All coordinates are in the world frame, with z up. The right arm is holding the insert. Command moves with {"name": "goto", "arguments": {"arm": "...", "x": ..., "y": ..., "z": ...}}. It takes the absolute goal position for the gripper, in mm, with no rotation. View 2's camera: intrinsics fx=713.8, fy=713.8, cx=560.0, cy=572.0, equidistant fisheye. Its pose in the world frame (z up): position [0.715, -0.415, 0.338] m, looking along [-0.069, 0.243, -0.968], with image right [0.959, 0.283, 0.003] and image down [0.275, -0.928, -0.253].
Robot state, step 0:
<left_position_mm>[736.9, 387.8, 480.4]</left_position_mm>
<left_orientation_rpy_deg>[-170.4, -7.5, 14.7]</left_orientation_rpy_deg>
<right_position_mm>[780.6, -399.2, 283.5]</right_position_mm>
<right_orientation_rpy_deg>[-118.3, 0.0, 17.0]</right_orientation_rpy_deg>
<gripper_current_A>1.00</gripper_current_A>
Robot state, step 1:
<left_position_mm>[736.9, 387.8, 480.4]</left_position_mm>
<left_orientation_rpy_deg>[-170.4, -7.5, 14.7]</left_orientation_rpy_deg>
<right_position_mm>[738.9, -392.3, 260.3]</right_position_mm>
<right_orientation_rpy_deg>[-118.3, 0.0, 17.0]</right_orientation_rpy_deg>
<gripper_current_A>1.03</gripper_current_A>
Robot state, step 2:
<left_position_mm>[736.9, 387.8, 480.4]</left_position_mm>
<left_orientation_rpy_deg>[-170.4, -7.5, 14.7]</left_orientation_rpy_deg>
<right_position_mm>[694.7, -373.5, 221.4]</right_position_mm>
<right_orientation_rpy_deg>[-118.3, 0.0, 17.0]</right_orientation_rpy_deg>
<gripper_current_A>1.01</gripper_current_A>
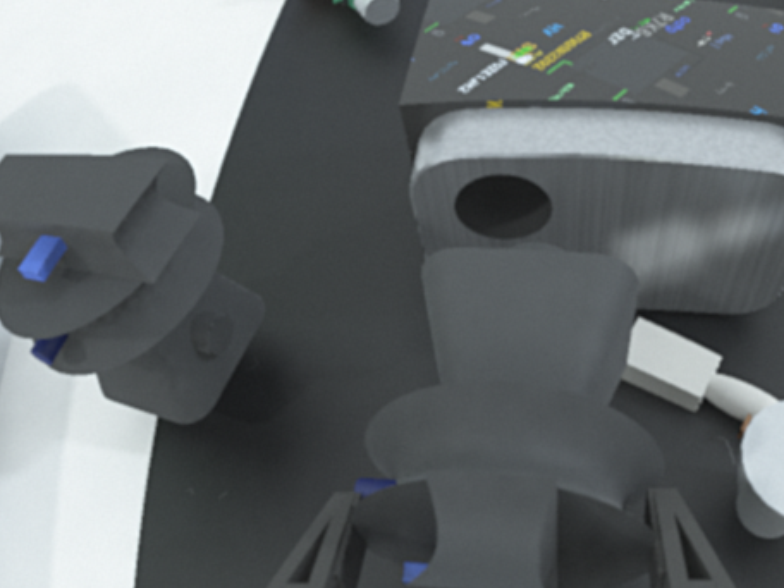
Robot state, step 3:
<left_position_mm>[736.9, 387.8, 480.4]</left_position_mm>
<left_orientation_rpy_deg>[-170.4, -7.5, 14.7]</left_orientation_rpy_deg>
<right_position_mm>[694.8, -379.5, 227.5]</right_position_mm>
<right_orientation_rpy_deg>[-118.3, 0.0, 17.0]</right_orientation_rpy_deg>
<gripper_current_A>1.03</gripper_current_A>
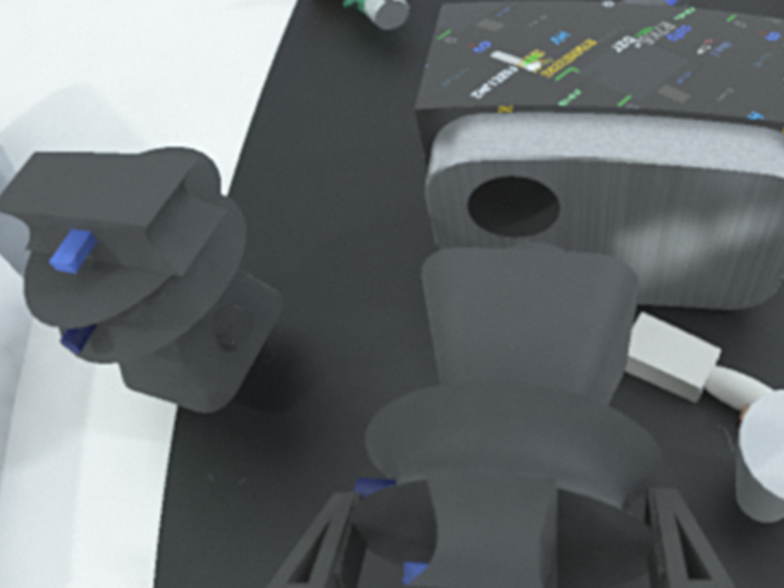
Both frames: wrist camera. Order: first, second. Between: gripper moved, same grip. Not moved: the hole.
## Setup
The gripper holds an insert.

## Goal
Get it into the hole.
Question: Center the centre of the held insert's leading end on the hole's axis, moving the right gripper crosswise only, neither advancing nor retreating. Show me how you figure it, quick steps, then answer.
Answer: Now at [694.8, -379.5, 227.5]
Move by [-5.8, -1.6, -3.0]
x: 694.8 - 5.8 = 689.0
y: -379.5 - 1.6 = -381.1
z: 227.5 - 3.0 = 224.5
Answer: {"name": "goto", "arguments": {"arm": "right", "x": 689.0, "y": -381.1, "z": 224.5}}
